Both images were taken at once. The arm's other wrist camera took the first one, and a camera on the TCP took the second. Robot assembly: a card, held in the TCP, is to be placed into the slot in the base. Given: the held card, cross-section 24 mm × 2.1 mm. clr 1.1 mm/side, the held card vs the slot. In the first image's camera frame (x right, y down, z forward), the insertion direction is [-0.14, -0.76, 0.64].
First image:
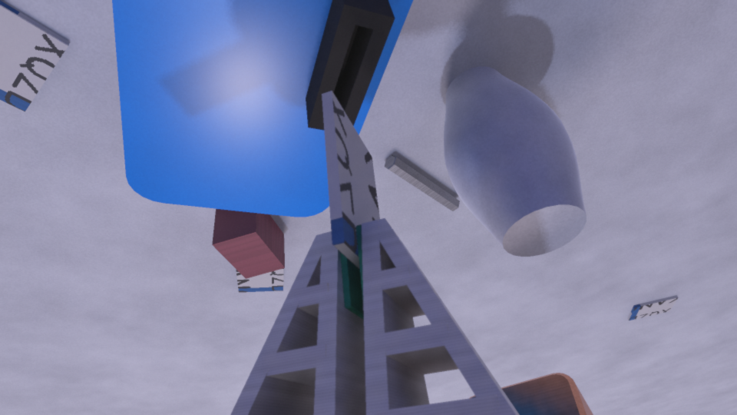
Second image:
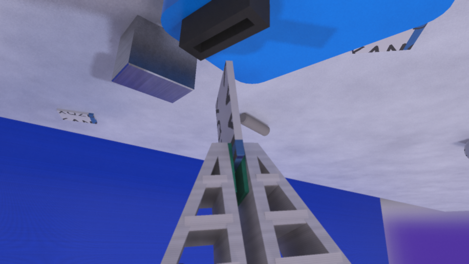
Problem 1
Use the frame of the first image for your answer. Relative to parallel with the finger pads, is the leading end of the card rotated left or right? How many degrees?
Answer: 0.0 deg
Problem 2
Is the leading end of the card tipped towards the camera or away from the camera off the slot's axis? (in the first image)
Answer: Towards
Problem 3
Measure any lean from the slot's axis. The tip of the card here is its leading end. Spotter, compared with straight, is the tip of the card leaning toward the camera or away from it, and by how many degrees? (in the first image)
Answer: Toward the camera, 11.1°
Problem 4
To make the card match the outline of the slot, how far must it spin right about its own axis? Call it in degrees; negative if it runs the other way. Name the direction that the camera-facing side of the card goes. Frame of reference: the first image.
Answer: 39.5
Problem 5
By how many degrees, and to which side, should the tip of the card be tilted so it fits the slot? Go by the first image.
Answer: 3.4° to the left
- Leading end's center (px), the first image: (349, 128)
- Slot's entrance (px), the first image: (347, 77)
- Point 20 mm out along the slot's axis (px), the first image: (358, 131)
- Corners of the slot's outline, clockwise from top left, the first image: (355, 25), (373, 29), (340, 121), (325, 118)
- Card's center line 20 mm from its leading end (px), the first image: (357, 209)
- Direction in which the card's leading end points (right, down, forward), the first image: [-0.10, -0.87, 0.48]
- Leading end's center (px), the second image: (223, 85)
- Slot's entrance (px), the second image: (221, 37)
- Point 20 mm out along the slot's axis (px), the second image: (218, 86)
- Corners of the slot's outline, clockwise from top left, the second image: (192, 47), (247, 18), (254, 25), (200, 53)
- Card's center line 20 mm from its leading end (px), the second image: (228, 136)
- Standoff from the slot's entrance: 19.0 mm
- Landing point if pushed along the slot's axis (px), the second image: (225, 39)
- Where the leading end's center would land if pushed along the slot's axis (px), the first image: (340, 77)
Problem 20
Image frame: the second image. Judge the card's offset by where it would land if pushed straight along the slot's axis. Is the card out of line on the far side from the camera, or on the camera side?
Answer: On the far side from the camera, 1.0 mm.
